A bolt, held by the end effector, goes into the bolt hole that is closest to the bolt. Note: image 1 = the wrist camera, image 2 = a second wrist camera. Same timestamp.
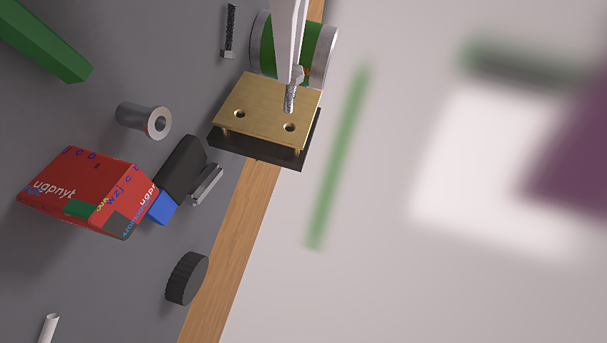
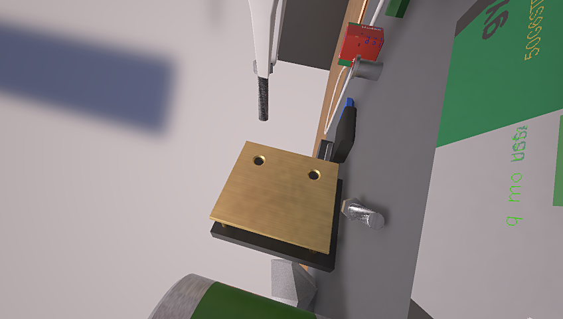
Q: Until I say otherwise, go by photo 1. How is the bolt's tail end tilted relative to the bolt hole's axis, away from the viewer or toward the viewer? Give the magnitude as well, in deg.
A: Toward, 12°

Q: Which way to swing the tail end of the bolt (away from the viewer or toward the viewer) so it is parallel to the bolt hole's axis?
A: Away

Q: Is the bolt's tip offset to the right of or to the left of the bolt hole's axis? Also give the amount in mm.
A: Left, 2 mm

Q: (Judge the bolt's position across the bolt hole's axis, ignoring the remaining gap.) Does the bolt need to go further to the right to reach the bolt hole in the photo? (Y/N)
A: Y

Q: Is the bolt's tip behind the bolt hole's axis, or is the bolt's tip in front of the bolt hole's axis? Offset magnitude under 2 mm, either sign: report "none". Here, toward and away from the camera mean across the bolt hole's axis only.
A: In front

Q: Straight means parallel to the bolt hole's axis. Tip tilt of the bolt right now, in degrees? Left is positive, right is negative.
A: +2°

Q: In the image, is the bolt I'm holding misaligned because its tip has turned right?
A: No

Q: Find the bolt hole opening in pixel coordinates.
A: x=289, y=127

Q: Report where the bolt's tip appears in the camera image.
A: x=288, y=110

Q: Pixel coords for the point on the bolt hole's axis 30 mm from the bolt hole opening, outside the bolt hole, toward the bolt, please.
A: x=292, y=95

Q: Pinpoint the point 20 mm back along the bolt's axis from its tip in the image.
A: x=291, y=88

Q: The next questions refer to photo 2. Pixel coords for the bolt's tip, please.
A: x=263, y=119

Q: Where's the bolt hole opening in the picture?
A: x=258, y=160

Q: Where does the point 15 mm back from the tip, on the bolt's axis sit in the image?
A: x=263, y=95

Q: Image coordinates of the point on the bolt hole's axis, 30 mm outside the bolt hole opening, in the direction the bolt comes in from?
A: x=259, y=128

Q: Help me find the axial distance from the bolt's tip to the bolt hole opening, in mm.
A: 28 mm

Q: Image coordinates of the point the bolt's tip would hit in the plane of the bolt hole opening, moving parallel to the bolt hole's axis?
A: x=262, y=148

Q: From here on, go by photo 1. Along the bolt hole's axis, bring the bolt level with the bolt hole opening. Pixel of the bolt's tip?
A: x=286, y=138
